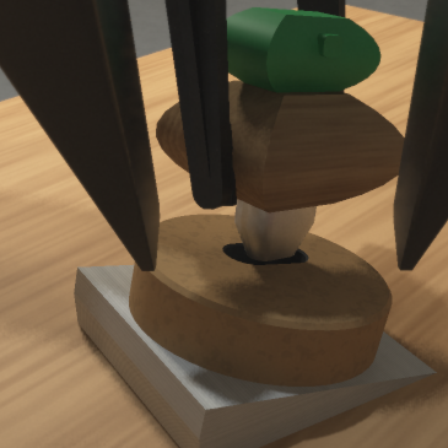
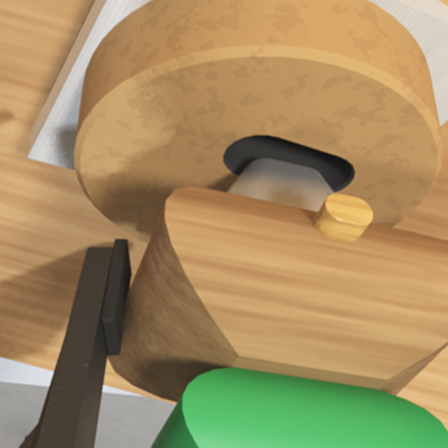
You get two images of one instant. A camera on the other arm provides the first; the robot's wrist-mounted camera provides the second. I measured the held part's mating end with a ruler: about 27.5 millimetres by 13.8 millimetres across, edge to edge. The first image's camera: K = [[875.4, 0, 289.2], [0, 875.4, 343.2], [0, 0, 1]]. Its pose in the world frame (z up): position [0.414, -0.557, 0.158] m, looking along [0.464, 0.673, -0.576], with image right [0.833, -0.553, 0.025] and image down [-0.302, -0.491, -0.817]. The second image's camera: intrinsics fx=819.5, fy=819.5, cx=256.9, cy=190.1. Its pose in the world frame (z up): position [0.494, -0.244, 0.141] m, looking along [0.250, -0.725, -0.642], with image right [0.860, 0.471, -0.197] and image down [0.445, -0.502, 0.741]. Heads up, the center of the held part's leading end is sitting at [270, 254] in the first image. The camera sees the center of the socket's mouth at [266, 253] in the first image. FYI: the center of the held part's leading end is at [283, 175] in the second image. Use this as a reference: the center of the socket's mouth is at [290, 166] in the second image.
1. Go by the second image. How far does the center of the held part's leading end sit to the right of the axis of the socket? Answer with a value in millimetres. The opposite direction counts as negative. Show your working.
Tip at [283, 175], socket at [290, 166]
Gap along the axis ≈ 0.8 mm
Pushed straight in, it lands at [283, 172]
Its miss has a component of 7.0 px left
Scale that way ≈ 4.83 px/mm
Offset = 7.0 / 4.83 = 1.4 mm
=> -1.4

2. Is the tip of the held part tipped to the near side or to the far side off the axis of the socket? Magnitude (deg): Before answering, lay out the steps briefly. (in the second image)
Tip at [283, 175]
50 mm back along its center line: [293, 399]
If it were straight, that would be at [294, 411]
The difference has a component of 10.6 px to the near side
At about 2.01 px/mm, that's 10.6 / 2.01 = 5.3 mm
Its back end leans asin(5.3 / 50) = 6° that way, so its tip points to the far side
=> far side, 6°

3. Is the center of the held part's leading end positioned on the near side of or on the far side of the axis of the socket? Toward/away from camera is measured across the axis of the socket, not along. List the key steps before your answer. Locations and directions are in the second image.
The second image: tip at [283, 175], socket at [290, 166]
The first image: tip at [270, 254], socket at [266, 253]
Let g be the gap along the axis, d the offset away from the second image's camera, and s the offset to the right in the second image
s ≈ -1.5 mm
In the second image it looks 1.8 mm out along the axis: 0.81 g + 0.58 d = 1.8
In the first image it looks 1.4 mm across the axis (right is positive): 0.94 d + 0.35 s = 1.4
Solving: g = 0.8 mm, d = 2.0 mm
=> far side

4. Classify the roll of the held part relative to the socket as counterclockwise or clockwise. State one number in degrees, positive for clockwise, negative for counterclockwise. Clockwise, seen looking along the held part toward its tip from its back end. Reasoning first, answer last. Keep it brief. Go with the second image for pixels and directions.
Across its tip, its midline runs from [246, 167] to [319, 183]
Matched to the socket, that would run from [248, 163] to [317, 187]
So it's rolled about 9° counterclockwise
=> -9

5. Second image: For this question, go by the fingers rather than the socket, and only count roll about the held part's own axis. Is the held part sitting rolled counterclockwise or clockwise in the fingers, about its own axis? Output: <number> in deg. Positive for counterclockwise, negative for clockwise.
-19

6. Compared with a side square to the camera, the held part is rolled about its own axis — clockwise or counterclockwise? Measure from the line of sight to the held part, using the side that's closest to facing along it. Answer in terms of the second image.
clockwise

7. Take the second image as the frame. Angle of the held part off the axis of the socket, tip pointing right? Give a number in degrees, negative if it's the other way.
0
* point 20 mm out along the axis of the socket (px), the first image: [281, 191]
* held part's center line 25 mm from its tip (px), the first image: [281, 172]
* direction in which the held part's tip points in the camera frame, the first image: [-0.13, 0.90, 0.42]
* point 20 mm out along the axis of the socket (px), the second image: [294, 251]
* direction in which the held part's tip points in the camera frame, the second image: [-0.01, -0.76, 0.65]
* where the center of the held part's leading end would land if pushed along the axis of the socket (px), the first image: [270, 256]

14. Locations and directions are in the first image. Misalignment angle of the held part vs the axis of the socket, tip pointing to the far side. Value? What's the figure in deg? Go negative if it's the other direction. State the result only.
-2

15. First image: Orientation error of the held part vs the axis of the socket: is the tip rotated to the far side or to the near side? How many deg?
near side, 2°
